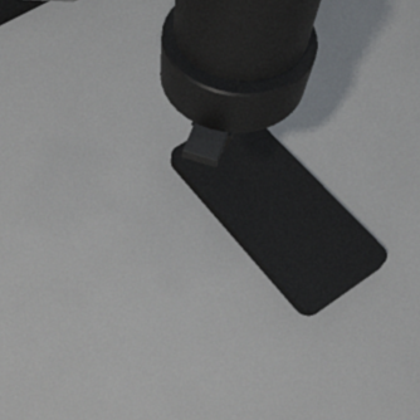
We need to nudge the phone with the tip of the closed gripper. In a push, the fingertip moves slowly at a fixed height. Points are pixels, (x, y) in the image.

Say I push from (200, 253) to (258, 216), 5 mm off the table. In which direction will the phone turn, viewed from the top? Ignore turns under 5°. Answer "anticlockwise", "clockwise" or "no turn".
no turn
